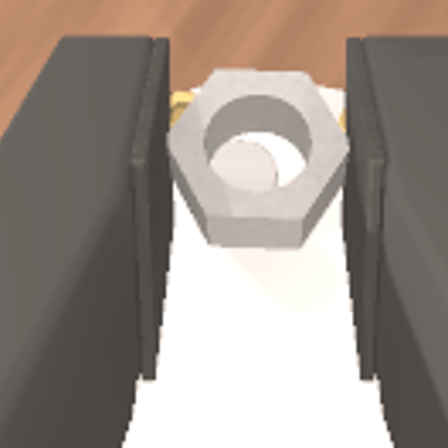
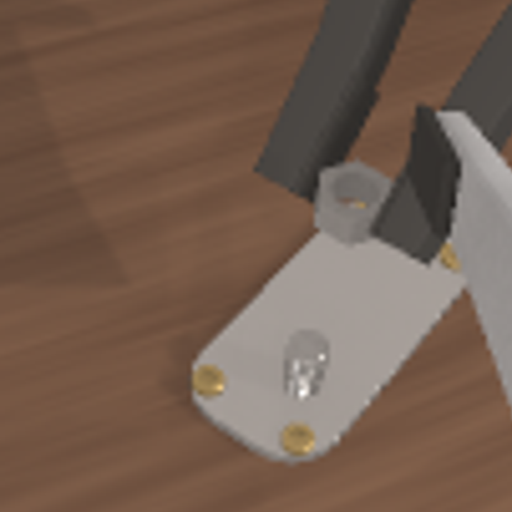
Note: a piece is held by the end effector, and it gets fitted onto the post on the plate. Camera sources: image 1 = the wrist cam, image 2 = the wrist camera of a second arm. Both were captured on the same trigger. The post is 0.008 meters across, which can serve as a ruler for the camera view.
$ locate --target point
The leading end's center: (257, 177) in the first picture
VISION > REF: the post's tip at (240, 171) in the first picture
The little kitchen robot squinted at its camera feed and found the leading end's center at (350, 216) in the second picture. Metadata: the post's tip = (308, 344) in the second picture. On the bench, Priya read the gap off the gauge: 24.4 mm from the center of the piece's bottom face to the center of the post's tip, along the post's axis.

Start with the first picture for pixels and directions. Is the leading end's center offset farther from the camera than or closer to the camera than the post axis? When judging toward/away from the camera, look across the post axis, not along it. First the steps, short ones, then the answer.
The first picture: leading end at (257, 177), post at (240, 171)
The second picture: leading end at (350, 216), post at (308, 344)
Let g be the gap along the axis, d the offset away from the first picture's camera, and s the offset to the right in the first picture
s ≈ 1.6 mm
In the first picture it looks -0.5 mm out along the axis: 0.41 g + 0.91 d - 0.01 s = -0.5
In the second picture it looks 23.6 mm out along the axis: 0.61 g - 0.72 d + 0.35 s = 23.6
Solving: g = 24.2 mm, d = -11.5 mm
Answer: Closer

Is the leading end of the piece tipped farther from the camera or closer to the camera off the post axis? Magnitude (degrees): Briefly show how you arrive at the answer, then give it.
Leading end at (257, 177)
10 mm back along its center line: (257, 123)
If it were straight, that would be at (260, 123)
The difference has a component of 0.0 px closer to the camera
At about 11.71 px/mm, that's 0.0 / 11.71 = 0.0 mm
Its top leans asin(0.0 / 10) = 0° that way
Answer: 0 deg

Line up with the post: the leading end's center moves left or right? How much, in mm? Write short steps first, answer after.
Leading end at (257, 177), post at (240, 171)
Gap along the axis ≈ 24.4 mm
Pushed straight on, it lands at (253, 277)
Its miss has a component of 15.8 px right
Scale that way ≈ 9.8 px/mm
Offset = 15.8 / 9.8 = 1.6 mm
Answer: Left, 1.6 mm
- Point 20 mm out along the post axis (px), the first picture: (241, 79)
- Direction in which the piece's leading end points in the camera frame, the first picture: [0.00, 0.42, 0.91]
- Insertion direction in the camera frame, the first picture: [-0.02, 0.42, 0.91]
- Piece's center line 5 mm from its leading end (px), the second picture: (354, 197)
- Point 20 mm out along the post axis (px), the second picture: (320, 276)
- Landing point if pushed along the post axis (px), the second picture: (335, 302)

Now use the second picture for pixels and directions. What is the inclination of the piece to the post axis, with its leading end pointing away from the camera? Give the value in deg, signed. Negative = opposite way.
0

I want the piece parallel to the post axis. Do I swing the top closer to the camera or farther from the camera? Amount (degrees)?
0 deg
